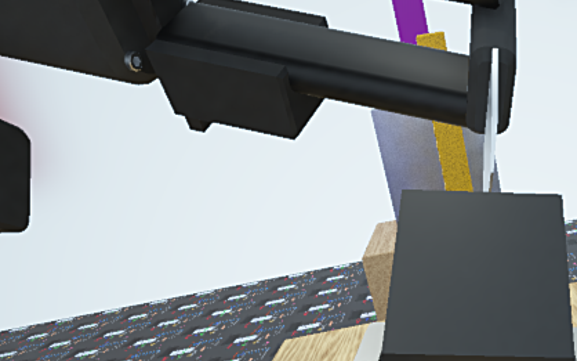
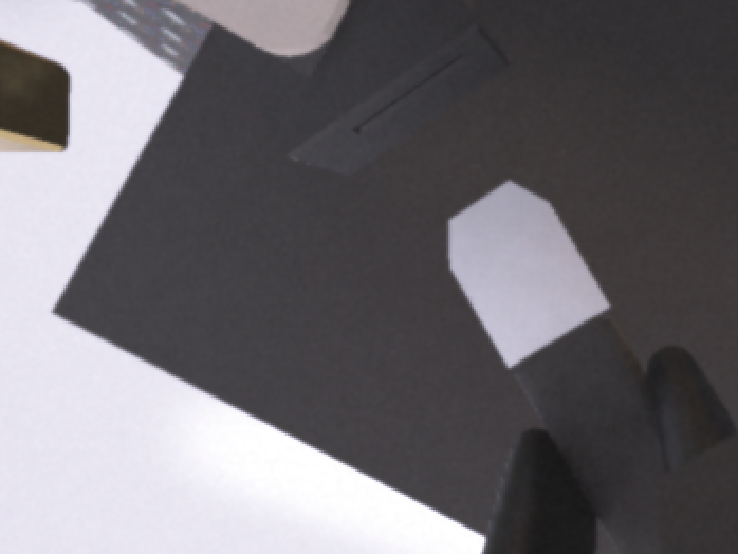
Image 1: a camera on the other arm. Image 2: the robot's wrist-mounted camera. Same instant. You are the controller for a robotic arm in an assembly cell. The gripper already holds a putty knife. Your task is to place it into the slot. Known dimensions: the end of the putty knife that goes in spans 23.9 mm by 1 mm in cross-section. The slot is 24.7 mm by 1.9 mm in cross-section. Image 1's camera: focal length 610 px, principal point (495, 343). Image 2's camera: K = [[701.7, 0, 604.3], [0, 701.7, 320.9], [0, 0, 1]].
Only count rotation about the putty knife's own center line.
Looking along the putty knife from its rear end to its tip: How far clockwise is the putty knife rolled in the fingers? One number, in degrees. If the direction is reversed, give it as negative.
-3
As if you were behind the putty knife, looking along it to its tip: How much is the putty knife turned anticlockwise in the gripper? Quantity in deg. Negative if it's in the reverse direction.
3
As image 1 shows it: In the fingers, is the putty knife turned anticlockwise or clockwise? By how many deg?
clockwise, 3 degrees
